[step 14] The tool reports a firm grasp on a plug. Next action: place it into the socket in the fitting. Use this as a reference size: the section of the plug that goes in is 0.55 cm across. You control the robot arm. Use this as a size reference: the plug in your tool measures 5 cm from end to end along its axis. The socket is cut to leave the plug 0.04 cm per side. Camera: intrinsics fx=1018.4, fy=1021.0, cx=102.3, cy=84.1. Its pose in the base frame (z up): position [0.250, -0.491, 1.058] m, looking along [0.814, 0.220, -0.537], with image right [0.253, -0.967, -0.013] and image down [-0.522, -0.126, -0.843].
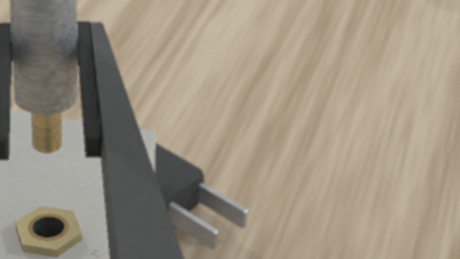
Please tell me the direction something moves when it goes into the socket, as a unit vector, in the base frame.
[0.00, 0.00, -1.00]
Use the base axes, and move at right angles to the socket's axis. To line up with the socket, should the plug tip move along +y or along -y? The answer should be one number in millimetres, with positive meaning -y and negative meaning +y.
-1
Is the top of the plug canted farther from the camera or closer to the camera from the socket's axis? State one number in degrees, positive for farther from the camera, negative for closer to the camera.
0
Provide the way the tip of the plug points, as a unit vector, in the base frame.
[-0.01, 0.02, -1.00]
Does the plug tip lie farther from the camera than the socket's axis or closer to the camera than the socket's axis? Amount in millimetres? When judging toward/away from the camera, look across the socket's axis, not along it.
0 mm
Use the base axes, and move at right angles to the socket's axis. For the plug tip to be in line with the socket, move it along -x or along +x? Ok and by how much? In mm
0 mm
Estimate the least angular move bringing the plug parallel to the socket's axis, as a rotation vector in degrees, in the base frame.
[-1, 0, 0]
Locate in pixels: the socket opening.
(48, 227)
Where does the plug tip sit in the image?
(47, 147)
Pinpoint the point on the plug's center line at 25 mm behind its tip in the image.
(44, 26)
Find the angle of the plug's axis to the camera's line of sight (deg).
54°
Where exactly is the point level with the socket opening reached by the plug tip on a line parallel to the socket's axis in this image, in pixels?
(51, 227)
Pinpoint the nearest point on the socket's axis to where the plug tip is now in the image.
(44, 147)
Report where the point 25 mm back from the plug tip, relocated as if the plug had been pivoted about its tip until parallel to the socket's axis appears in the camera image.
(40, 27)
